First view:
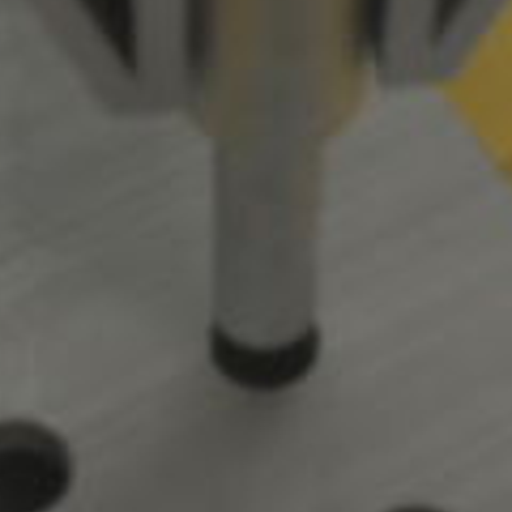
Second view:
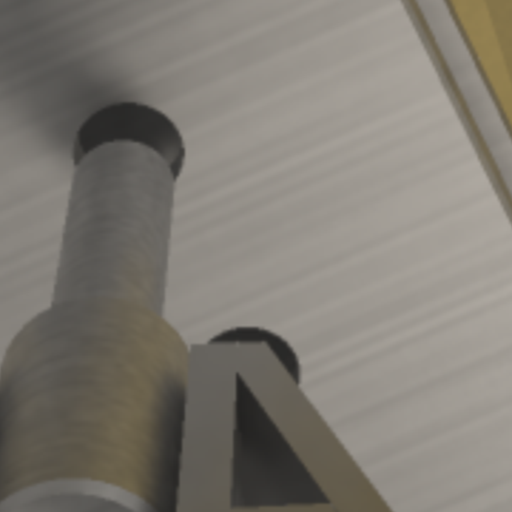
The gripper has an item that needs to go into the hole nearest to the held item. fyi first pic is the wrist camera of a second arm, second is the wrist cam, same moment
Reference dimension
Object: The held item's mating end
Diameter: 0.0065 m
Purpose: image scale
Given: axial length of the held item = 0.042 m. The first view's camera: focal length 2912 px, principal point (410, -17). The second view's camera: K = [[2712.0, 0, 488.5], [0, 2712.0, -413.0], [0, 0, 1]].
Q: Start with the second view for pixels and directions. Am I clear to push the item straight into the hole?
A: Yes. It's lined up and straight, so slide it straight in.

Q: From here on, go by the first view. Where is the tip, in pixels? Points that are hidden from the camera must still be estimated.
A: (264, 309)

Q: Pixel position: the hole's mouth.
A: (264, 341)

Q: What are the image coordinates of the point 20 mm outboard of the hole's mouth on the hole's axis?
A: (269, 160)

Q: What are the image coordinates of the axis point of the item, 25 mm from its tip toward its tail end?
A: (271, 69)

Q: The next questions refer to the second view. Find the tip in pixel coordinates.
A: (123, 182)

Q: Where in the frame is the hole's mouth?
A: (128, 153)

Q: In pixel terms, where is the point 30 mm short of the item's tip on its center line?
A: (90, 443)

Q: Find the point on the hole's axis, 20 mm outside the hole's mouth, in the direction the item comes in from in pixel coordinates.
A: (108, 309)

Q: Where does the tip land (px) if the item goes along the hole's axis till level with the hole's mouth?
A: (127, 154)

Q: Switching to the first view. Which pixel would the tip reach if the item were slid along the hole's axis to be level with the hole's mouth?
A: (263, 343)
